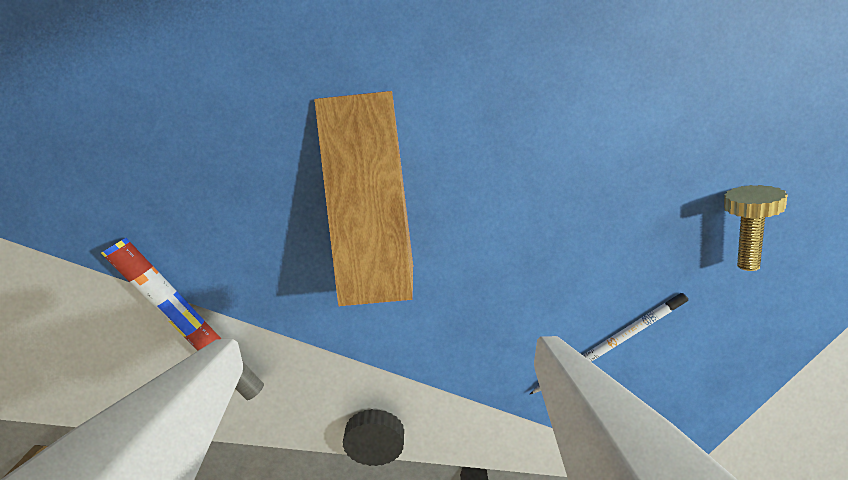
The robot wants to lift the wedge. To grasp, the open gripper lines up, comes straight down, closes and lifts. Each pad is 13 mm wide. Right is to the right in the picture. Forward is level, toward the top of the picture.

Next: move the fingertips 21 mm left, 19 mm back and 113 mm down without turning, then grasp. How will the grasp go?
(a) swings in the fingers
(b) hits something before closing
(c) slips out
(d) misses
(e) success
e
